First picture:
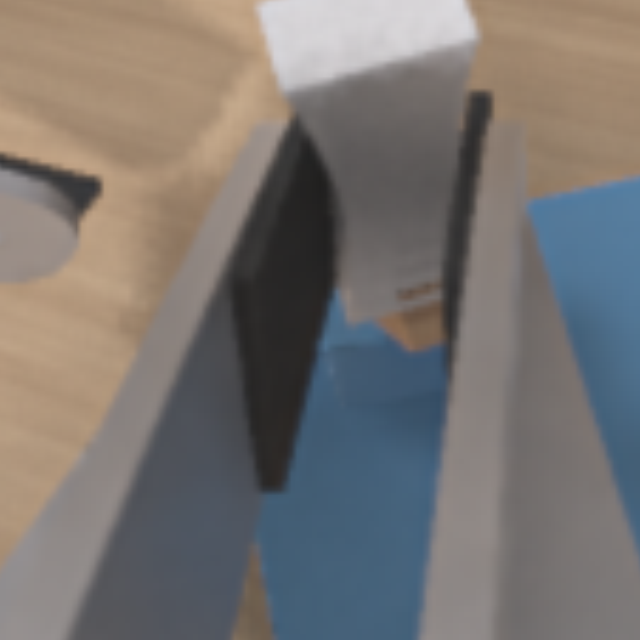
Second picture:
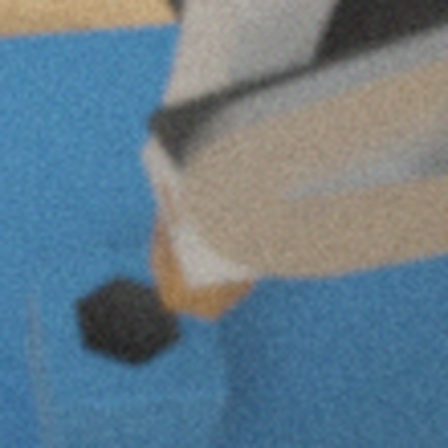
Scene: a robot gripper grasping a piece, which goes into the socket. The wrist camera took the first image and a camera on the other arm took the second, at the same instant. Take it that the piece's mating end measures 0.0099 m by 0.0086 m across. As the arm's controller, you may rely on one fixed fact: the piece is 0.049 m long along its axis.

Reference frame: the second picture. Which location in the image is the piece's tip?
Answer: [200, 283]
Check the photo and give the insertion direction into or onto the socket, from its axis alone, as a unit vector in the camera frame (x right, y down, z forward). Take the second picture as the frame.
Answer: [-0.03, 0.53, 0.85]
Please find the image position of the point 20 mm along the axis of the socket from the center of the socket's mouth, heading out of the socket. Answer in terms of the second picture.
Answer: [145, 181]
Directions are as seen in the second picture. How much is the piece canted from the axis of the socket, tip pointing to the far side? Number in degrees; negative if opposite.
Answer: 0
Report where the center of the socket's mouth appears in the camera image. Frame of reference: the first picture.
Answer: [391, 267]
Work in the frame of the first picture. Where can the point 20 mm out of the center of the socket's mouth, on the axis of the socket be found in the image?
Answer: [367, 165]
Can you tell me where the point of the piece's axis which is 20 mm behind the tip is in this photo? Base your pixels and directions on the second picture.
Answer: [225, 139]
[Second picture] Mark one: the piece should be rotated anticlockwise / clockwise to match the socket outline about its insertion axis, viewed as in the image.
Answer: clockwise
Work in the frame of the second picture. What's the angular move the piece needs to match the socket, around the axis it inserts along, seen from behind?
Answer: 5 degrees clockwise
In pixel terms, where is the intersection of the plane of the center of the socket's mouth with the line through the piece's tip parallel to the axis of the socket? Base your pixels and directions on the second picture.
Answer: [197, 294]
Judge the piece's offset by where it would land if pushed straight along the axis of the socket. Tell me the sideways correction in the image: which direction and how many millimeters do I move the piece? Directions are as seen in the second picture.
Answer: Left, 6.1 mm
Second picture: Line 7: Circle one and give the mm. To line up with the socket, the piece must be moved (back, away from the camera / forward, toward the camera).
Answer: Forward, toward the camera, 4.3 mm
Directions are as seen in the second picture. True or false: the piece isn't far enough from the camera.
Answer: False
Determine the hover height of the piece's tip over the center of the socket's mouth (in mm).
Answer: 1.8 mm
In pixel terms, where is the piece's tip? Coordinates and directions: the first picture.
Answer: [423, 313]
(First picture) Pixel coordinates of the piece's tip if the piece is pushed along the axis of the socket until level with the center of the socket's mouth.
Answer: [425, 321]
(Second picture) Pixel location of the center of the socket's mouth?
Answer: [128, 321]
